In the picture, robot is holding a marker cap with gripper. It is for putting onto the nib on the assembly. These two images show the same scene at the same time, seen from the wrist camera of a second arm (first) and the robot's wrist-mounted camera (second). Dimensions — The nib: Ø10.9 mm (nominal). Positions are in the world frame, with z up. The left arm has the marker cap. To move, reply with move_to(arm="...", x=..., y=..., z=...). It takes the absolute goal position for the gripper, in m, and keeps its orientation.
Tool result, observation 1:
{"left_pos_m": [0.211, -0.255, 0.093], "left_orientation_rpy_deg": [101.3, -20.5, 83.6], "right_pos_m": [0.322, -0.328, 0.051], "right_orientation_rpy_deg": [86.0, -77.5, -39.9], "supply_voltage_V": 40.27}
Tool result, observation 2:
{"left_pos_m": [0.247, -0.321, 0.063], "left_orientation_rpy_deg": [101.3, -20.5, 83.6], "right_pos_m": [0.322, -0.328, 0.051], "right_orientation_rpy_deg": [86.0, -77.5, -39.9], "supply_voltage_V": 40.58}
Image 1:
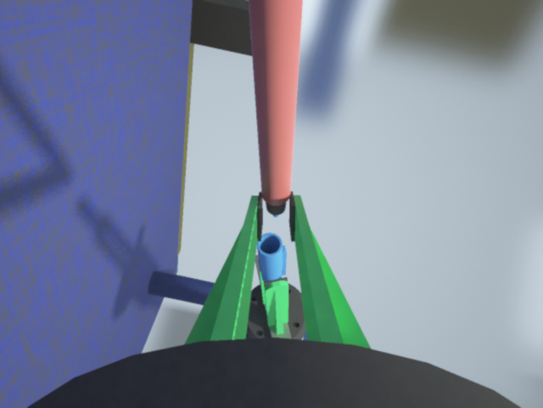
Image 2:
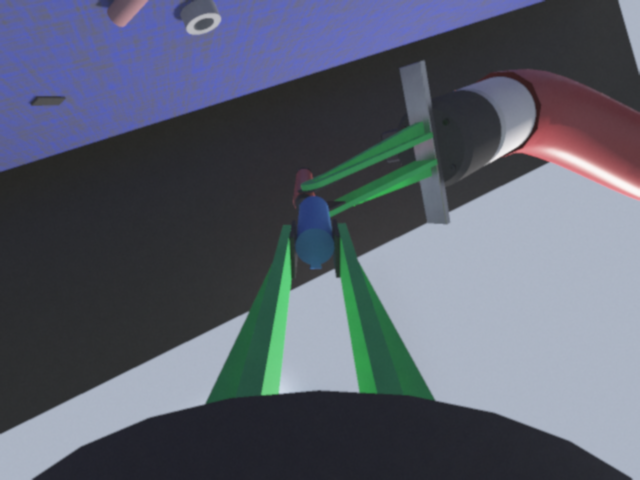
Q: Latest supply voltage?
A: 40.58 V
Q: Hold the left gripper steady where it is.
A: move_to(arm="left", x=0.247, y=-0.321, z=0.063)
